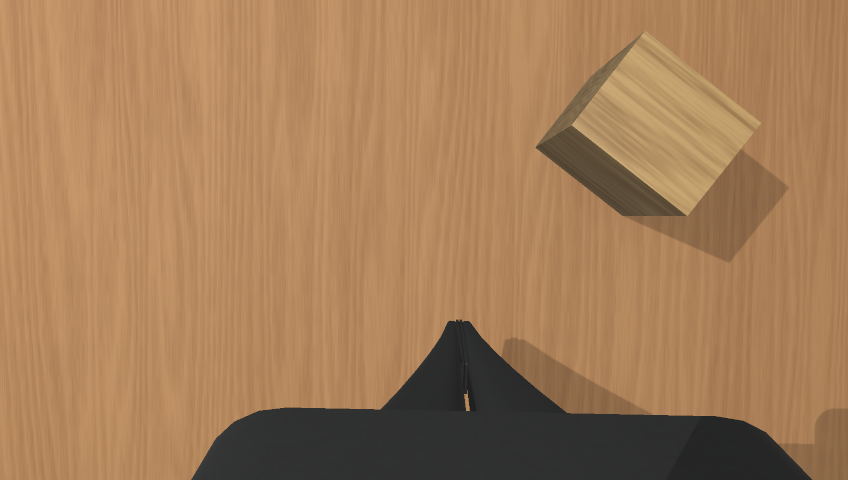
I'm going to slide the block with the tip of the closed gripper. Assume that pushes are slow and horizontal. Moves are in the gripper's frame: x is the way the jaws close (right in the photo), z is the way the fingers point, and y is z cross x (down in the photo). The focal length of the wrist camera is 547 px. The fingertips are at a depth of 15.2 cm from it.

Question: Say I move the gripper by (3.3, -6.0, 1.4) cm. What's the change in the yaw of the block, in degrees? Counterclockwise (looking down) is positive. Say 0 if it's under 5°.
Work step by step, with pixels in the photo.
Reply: The push goes from (458, 332) to (583, 111).
In the photo, it goes mostly up.
The center of mass is at (632, 137). Projected to the push's height, it's at (641, 133).
The push's line passes left of the center of mass.
Pushing up, left of the center of mass, turns it clockwise.
Answer: -28

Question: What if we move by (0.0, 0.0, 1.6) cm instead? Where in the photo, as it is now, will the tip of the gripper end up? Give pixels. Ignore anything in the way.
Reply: (455, 310)
